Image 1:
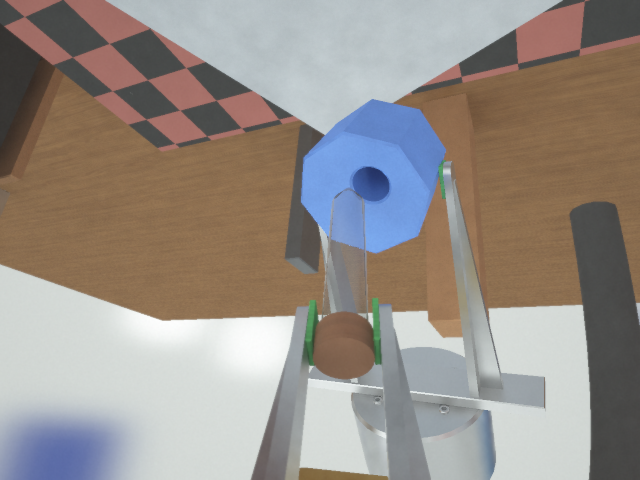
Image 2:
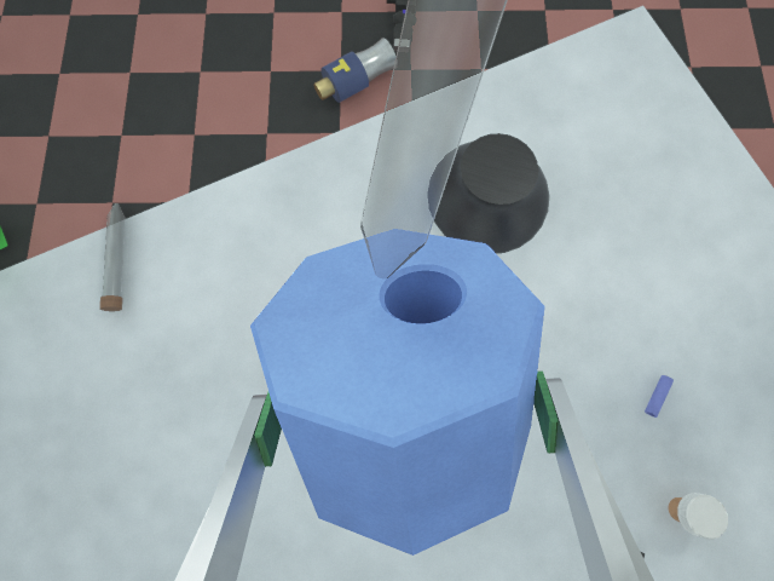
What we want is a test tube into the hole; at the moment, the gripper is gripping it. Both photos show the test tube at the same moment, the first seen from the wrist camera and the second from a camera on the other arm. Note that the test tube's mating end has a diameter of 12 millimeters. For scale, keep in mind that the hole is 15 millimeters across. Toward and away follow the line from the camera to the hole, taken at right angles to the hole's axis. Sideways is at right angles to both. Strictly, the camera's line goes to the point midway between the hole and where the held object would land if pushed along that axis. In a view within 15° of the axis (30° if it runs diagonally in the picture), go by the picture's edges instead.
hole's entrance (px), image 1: [370, 185]
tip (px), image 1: [348, 191]
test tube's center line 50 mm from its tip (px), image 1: [346, 272]
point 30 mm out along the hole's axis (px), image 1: [344, 227]
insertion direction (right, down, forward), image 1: [0.36, -0.54, 0.76]
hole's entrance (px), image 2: [422, 292]
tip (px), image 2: [382, 273]
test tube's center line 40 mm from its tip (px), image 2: [438, 67]
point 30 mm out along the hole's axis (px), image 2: [410, 149]
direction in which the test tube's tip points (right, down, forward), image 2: [-0.21, 0.69, 0.69]
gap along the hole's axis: 4.7 mm
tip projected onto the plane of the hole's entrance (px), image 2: [385, 291]
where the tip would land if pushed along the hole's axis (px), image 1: [352, 185]

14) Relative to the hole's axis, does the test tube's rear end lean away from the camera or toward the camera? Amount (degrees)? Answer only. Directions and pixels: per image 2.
toward, 5 deg

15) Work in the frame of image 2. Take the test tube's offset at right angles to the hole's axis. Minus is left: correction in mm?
7.1 mm

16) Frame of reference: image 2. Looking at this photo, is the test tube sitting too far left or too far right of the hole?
It's sitting too far left.

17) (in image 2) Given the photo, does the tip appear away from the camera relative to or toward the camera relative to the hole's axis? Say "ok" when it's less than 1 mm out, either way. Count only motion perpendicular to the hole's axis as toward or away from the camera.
away

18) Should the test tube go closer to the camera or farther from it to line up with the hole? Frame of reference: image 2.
Closer

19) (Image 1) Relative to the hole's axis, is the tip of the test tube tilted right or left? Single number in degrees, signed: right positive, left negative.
-15
